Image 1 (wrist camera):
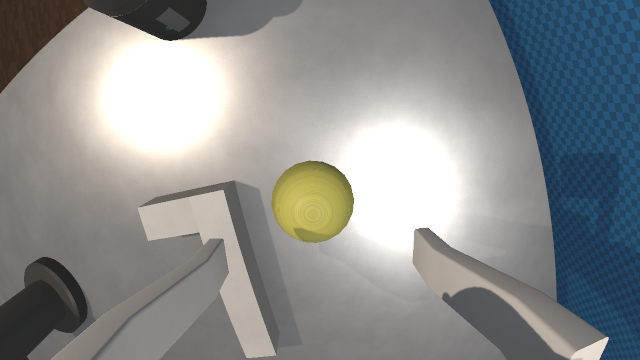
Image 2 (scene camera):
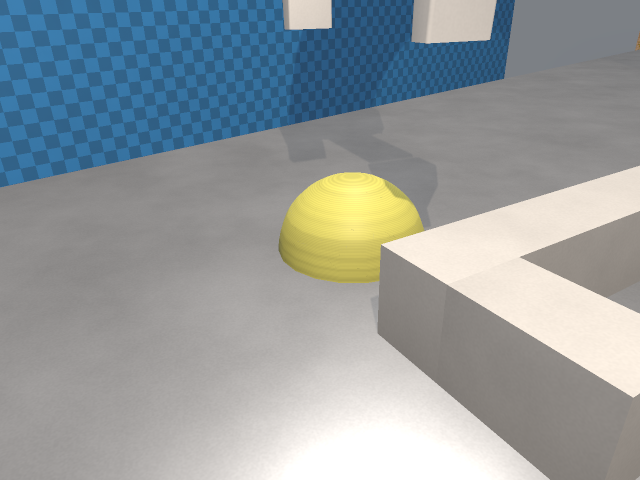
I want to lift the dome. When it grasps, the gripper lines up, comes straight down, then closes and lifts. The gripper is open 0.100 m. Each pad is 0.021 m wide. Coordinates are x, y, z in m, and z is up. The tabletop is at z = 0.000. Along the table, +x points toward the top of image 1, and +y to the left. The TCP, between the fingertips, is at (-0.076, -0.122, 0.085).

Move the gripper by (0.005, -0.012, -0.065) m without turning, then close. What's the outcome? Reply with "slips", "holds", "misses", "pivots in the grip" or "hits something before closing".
slips

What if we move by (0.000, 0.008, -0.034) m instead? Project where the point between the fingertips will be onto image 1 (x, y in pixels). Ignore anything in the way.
(306, 230)

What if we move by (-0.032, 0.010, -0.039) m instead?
(304, 272)

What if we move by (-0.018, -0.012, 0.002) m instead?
(342, 284)
